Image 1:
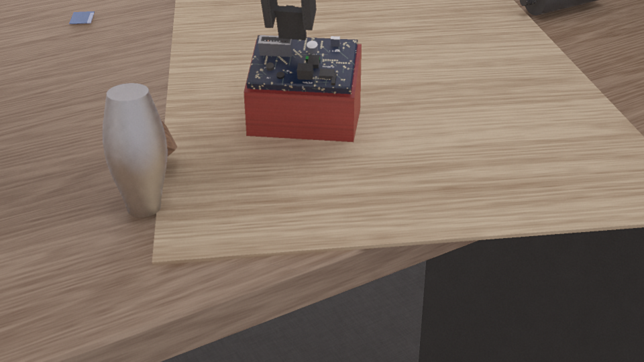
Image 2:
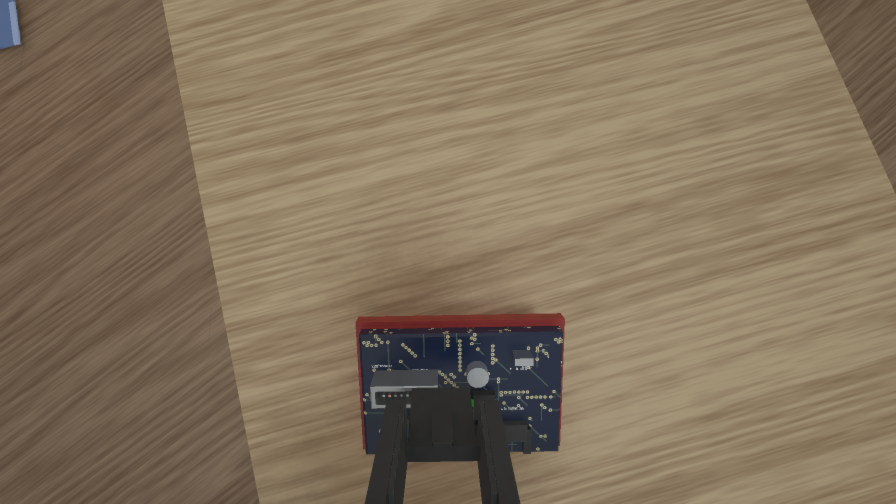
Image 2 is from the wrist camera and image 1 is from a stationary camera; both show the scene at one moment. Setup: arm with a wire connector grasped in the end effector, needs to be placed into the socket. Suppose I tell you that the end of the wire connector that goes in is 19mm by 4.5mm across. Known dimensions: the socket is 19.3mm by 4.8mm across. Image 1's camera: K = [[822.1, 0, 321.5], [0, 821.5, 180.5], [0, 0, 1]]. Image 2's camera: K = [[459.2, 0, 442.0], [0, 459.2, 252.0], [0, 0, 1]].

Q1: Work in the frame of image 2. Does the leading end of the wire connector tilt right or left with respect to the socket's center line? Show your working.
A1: Leading end at x=440, y=393
20 mm back along its center line: x=442, y=434
If it were straight, that would be at x=440, y=428
The difference has a component of 2.2 px right
At about 3.49 px/mm, that's 2.2 / 3.49 = 0.6 mm
Its back end leans asin(0.6 / 20) = 2° that way, so its leading end points left
Answer: left
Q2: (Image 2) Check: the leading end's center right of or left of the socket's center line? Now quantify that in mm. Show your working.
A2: Leading end at x=440, y=393, socket at x=404, y=397
Gap along the axis ≈ 0.9 mm
Pushed straight in, it lands at x=440, y=391
Its miss has a component of 35.9 px right
Scale that way ≈ 3.02 px/mm
Offset = 35.9 / 3.02 = 11.9 mm
Answer: 11.9 mm right
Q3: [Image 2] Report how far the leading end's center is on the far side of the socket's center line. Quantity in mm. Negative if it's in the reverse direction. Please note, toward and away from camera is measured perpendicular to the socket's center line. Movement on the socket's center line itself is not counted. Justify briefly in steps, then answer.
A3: Image 2: leading end at x=440, y=393, socket at x=404, y=397
Image 1: leading end at x=292, y=37, socket at x=275, y=39
Let g be the gap along the axis, d the offset away from image 2's camera, and s the offset to the right in image 2
s ≈ 11.9 mm
In image 2 it looks -3.2 mm out along the axis: 0.5 g + 0.86 d - 0.06 s = -3.2
In image 1 it looks 0.0 mm out along the axis: 0.73 g - 0.64 d - 0.24 s = 0.0
Solving: g = 0.9 mm, d = -3.4 mm
Answer: -3.4
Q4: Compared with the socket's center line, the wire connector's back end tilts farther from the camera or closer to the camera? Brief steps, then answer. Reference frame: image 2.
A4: If it were straight, the wire connector would be seen about 29° from end-on
It's seen about 35° from end-on
Its back end leans 35 - 29 = 6° farther from the camera, so its leading end points closer to the camera
Answer: farther
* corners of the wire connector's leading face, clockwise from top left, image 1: x=279, y=33, x=306, y=35, x=305, y=40, x=278, y=38
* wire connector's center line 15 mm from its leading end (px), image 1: x=291, y=22
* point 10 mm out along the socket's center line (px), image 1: x=273, y=28
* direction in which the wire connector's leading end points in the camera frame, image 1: [0.05, 0.51, 0.86]
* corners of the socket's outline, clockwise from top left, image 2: x=374, y=391, x=433, y=390, x=433, y=404, x=375, y=405
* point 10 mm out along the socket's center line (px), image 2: x=401, y=414
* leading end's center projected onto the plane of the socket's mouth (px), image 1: x=292, y=38
